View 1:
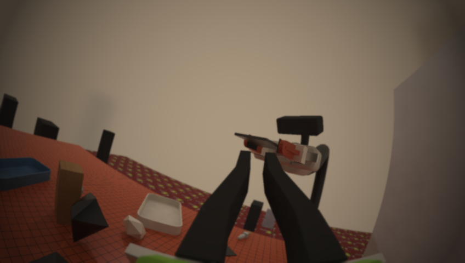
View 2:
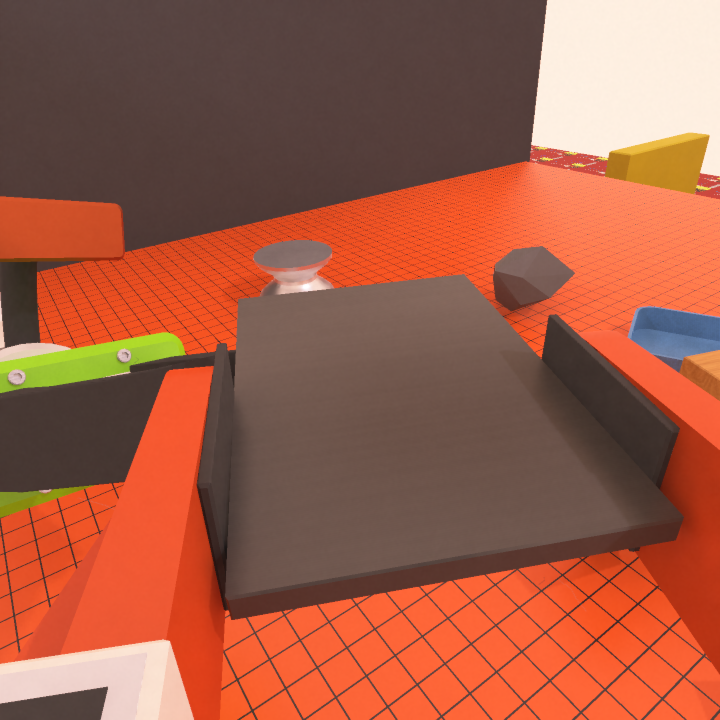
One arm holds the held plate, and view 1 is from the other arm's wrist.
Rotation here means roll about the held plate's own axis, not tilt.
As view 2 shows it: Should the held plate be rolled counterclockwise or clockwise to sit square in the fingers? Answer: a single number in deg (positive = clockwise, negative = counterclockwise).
2
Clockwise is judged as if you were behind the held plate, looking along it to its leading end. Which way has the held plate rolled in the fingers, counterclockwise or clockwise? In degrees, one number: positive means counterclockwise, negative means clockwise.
2
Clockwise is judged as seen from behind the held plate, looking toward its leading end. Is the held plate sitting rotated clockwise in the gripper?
no
